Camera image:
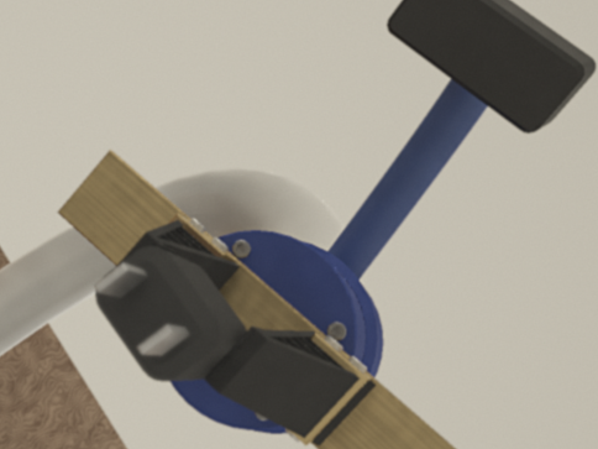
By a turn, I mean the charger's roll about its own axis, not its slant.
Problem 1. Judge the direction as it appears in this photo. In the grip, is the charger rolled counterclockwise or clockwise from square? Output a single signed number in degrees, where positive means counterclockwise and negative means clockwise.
-12
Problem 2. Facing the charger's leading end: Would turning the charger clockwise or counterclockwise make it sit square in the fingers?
counterclockwise
